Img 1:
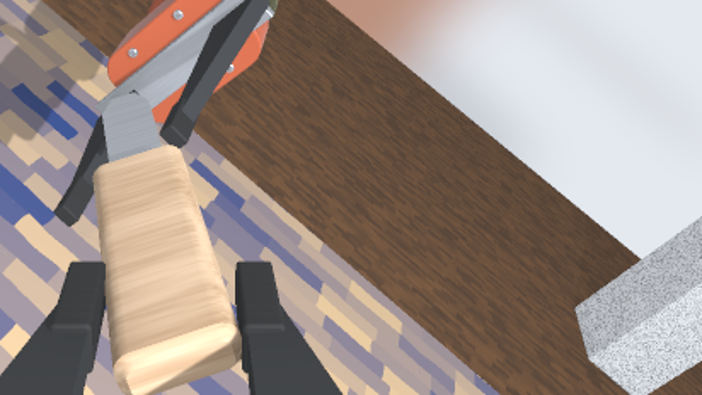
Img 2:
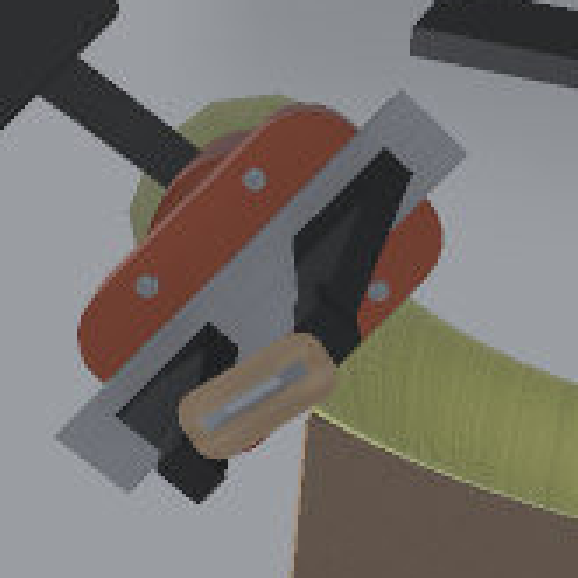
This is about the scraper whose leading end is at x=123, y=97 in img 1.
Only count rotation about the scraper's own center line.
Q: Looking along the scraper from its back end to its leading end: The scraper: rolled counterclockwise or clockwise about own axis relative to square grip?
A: counterclockwise
